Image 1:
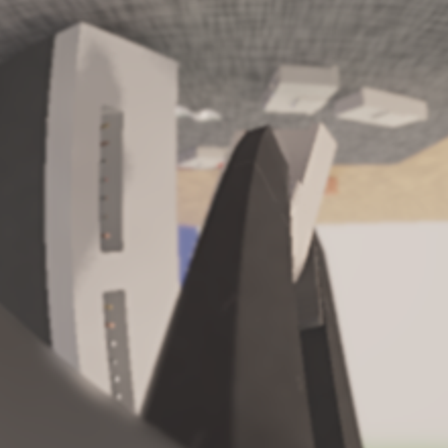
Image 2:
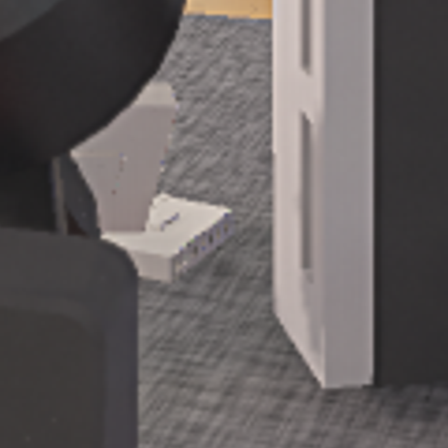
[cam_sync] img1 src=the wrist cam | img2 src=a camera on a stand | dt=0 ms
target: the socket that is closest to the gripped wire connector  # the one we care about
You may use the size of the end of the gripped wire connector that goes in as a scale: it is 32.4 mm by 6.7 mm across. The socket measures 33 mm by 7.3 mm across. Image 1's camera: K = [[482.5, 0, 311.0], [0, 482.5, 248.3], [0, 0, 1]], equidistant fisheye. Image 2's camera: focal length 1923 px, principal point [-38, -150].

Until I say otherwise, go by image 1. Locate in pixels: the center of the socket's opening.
[111, 178]

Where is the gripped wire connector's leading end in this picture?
[216, 212]

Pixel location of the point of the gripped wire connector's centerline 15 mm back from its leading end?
[284, 218]

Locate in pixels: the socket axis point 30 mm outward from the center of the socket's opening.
[219, 161]

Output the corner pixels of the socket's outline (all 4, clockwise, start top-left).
[101, 104], [124, 110], [124, 252], [100, 253]

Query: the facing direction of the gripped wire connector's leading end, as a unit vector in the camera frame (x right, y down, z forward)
[-0.87, -0.10, 0.47]

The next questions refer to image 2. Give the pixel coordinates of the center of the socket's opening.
[305, 196]

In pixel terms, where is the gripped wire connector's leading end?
[157, 160]

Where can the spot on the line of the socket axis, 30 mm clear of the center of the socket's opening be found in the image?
[153, 209]

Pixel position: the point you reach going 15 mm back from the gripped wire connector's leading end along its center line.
[81, 159]

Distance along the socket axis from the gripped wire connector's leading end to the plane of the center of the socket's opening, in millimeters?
28.8 mm

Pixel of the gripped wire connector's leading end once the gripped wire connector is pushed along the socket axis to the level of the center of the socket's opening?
[304, 149]

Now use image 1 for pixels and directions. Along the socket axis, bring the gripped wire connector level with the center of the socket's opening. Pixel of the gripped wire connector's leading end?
[113, 221]

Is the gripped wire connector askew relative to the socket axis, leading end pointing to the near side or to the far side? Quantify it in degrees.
Far side, 5 degrees

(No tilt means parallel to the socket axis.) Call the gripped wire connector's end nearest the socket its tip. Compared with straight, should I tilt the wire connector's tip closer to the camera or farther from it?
Closer to the camera.

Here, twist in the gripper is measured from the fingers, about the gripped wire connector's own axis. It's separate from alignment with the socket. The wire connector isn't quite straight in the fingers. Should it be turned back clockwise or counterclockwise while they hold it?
It should be turned back clockwise, 20 degrees.

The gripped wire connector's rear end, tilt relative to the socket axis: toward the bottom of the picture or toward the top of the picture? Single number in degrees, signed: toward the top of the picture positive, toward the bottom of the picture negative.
-6

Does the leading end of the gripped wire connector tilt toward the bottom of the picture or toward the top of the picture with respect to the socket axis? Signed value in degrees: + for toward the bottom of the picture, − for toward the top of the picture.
-6

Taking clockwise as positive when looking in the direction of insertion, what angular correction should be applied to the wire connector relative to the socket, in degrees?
-22°

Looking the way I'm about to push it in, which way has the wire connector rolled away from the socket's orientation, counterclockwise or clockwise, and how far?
Clockwise, 22°.

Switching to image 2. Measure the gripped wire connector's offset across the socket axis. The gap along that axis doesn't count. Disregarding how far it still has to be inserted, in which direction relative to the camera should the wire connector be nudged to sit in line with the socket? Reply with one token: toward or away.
away

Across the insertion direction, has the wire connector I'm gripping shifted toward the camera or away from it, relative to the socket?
It has shifted toward the camera.

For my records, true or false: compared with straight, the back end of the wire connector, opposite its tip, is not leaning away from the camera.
True

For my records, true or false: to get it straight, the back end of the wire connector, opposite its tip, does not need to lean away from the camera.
False
